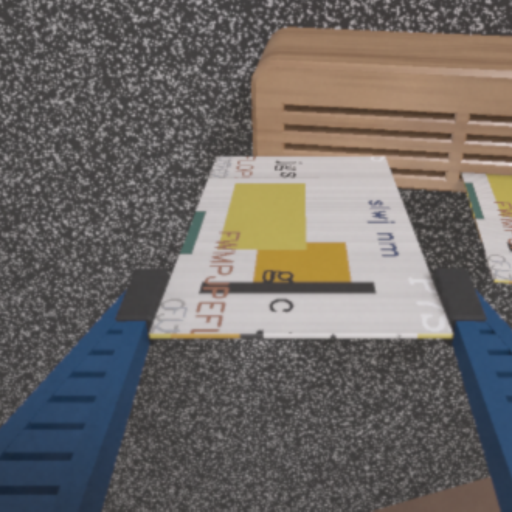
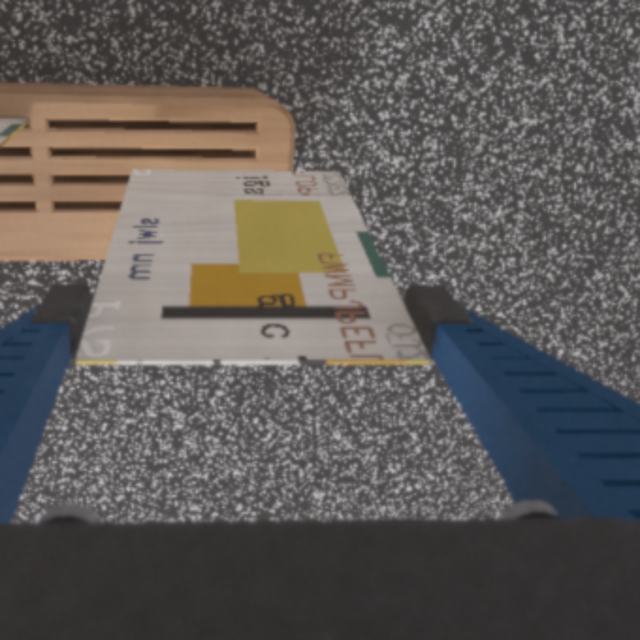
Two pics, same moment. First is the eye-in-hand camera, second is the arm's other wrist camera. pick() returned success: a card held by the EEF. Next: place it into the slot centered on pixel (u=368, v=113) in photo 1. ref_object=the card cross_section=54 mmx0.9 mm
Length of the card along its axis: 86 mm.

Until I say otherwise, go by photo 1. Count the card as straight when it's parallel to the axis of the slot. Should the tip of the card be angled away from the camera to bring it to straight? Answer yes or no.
no
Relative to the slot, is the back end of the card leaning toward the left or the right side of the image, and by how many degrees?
Toward the right side, 4.8 degrees
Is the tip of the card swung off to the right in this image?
No.
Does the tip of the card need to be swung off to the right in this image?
Yes.
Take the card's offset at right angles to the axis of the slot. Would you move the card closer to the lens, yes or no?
Yes
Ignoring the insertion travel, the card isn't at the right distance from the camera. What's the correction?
Bring it closer to the camera.
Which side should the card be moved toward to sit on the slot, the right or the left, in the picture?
right
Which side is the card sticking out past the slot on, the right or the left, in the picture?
left
